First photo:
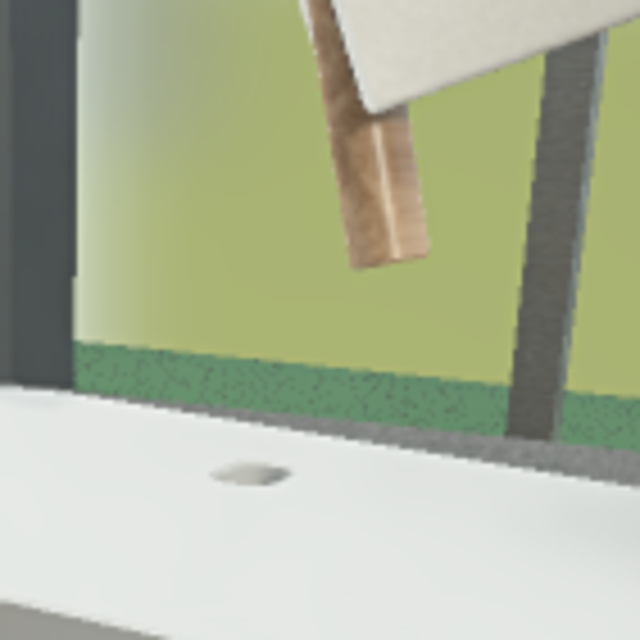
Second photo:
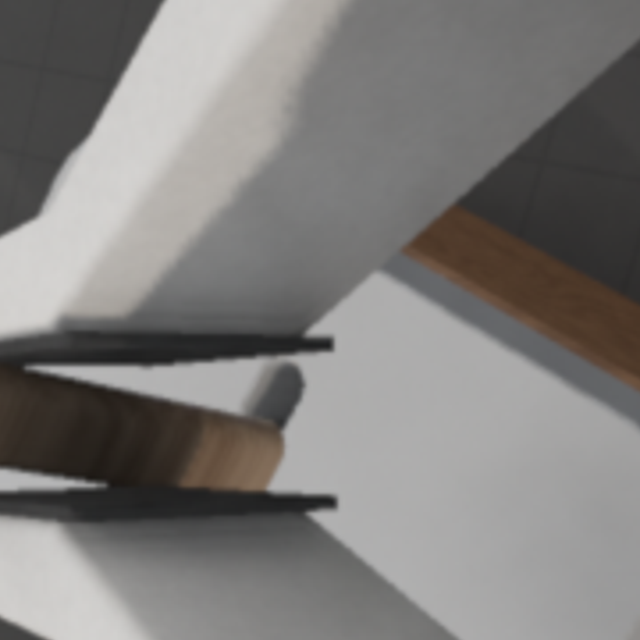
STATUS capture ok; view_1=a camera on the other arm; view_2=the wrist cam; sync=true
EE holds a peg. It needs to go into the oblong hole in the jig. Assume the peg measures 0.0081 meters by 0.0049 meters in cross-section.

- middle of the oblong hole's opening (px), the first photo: (254, 472)
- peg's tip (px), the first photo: (391, 264)
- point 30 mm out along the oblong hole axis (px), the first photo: (274, 83)
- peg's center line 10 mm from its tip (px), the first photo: (369, 126)
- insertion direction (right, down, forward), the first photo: [-0.06, 0.93, 0.37]
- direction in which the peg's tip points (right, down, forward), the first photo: [0.17, 0.95, 0.25]
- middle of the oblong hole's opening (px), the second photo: (272, 399)
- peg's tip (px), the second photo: (257, 465)
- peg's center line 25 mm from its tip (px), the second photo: (29, 421)
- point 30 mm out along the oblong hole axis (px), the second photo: (90, 396)
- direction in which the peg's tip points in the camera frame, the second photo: [0.80, 0.15, 0.58]
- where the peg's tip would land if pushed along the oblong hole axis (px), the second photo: (354, 459)
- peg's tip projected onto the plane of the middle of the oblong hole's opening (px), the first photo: (372, 494)
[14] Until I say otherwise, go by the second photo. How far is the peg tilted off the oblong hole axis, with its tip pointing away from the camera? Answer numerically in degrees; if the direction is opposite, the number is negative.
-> -12
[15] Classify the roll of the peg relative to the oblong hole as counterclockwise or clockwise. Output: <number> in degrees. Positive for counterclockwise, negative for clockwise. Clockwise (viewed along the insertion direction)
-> 2
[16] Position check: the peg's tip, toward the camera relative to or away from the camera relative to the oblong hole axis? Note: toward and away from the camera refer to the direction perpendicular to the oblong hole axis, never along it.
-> toward
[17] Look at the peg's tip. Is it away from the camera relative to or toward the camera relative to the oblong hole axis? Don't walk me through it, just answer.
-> toward
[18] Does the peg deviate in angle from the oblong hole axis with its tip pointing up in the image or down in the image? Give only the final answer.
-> down
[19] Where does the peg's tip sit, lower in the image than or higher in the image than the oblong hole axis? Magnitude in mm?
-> lower, 6.1 mm
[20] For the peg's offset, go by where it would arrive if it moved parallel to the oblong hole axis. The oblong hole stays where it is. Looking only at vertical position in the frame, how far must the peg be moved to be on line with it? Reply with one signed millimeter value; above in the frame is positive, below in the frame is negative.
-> +6.1 mm
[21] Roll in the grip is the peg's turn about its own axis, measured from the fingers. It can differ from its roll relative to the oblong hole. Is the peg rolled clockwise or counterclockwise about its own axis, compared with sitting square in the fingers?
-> clockwise
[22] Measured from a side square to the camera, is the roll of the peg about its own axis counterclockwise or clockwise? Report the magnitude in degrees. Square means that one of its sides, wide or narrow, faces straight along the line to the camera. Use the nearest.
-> clockwise, 23°
